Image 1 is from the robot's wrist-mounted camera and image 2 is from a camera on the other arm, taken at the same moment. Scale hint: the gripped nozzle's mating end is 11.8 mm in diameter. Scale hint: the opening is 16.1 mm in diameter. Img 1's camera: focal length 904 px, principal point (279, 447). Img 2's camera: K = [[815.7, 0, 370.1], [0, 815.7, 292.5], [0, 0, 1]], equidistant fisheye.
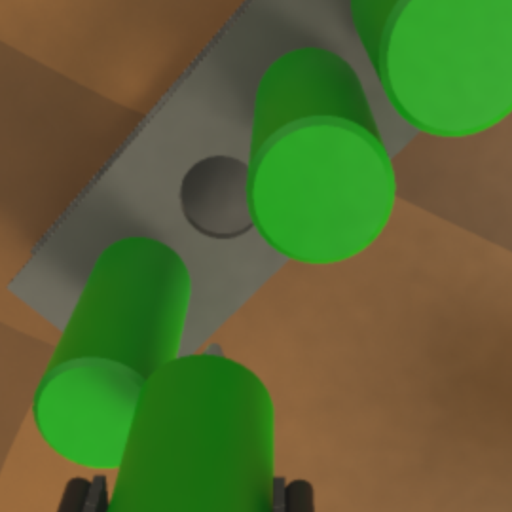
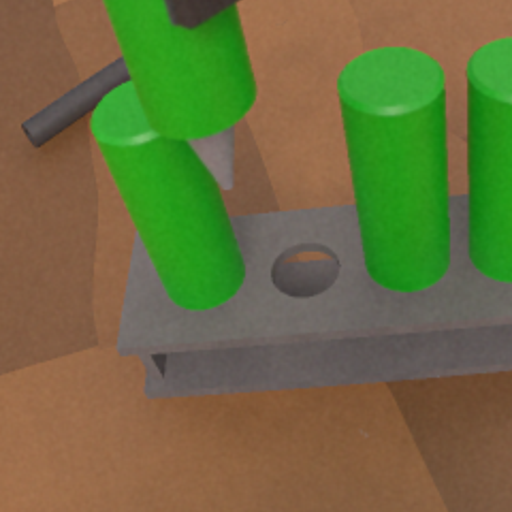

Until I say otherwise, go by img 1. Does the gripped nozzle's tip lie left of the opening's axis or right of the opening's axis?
Right
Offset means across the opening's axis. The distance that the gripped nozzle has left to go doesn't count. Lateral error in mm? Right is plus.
2.9 mm
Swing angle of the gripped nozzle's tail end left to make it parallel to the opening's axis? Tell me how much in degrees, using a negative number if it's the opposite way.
0
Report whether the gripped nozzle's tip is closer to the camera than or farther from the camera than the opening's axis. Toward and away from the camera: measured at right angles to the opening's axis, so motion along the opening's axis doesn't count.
Farther
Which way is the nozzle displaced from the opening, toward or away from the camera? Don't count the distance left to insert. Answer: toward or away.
away
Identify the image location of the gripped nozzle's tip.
(214, 349)
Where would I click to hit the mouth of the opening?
(221, 198)
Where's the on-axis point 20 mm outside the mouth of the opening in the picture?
(215, 233)
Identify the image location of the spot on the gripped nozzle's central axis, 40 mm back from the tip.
(194, 492)
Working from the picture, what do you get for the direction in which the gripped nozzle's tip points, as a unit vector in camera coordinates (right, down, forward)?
[0.00, -0.54, 0.84]
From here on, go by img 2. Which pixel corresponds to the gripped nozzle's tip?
(227, 185)
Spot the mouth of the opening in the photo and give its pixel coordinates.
(305, 269)
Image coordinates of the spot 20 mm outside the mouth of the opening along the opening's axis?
(290, 211)
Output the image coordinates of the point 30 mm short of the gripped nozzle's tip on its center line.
(188, 59)
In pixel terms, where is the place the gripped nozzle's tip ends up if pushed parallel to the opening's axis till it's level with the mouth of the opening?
(266, 305)
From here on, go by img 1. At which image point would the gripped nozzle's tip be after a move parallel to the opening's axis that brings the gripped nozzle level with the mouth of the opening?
(226, 261)
